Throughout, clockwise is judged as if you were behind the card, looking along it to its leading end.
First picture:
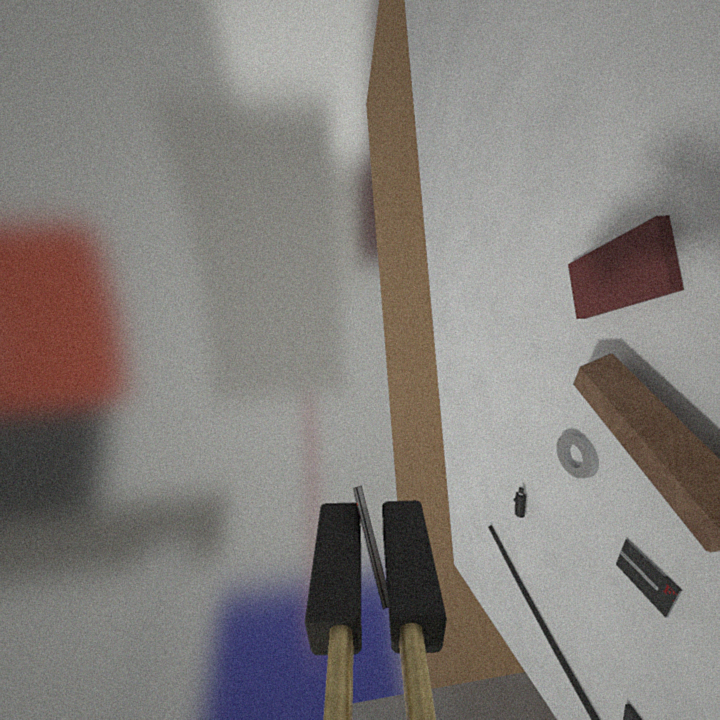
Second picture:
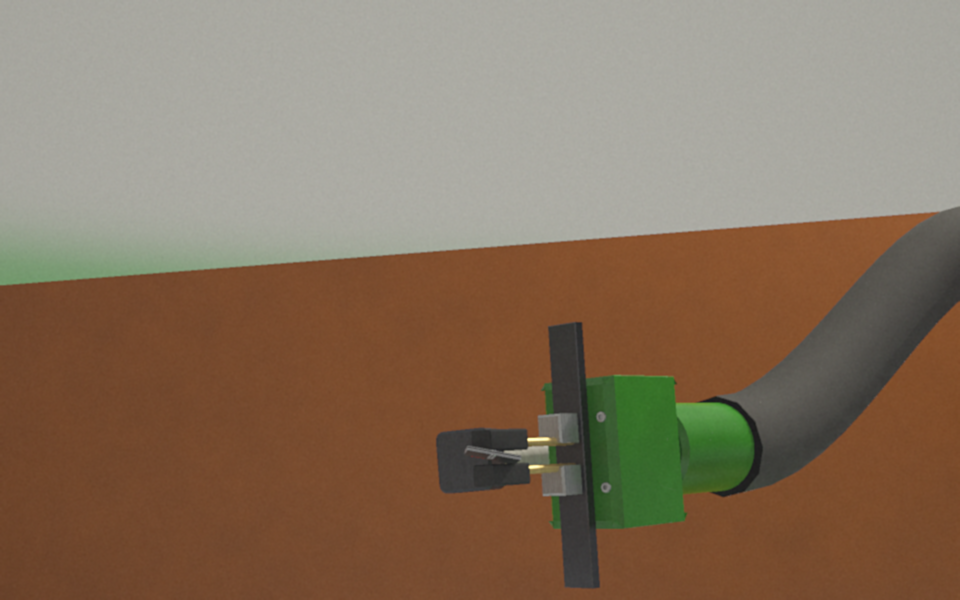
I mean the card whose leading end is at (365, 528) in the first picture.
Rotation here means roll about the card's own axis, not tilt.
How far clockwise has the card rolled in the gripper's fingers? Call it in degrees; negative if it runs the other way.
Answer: -14
